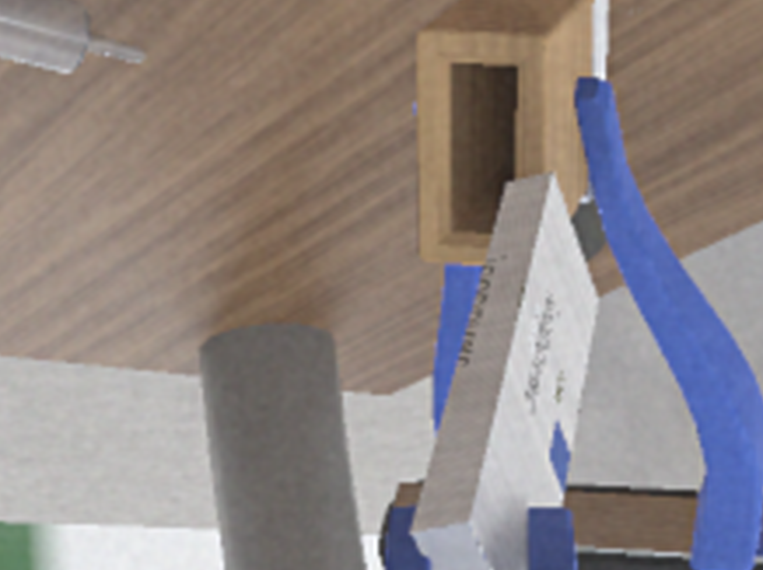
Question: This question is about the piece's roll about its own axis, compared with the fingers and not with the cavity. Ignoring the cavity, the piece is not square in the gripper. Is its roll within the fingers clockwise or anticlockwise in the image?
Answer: Anticlockwise

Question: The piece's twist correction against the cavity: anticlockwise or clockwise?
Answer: The twist correction is clockwise.

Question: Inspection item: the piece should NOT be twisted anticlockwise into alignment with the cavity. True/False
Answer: True

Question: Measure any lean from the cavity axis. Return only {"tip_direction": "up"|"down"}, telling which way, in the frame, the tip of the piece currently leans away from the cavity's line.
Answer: {"tip_direction": "up"}

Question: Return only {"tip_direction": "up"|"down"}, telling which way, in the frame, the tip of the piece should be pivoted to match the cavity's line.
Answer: {"tip_direction": "down"}

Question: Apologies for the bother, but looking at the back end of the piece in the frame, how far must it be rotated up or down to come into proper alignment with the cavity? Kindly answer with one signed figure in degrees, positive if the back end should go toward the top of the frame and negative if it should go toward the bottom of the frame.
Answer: +14°

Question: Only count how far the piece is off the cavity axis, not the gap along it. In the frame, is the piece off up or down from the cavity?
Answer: down

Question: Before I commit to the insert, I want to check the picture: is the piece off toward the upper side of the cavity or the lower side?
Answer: It's off toward the lower side in the picture.

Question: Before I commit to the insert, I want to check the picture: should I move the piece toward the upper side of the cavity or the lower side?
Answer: Move it toward the upper side in the picture.

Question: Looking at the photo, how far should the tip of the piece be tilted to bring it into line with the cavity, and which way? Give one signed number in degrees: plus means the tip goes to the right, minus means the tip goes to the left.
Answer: 3°

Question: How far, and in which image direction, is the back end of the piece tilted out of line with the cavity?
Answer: 3° to the right

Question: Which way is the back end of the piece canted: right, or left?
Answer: It's canted right.

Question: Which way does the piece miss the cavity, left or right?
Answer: right

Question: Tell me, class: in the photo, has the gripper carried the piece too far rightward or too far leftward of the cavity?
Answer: It has carried it too far rightward.
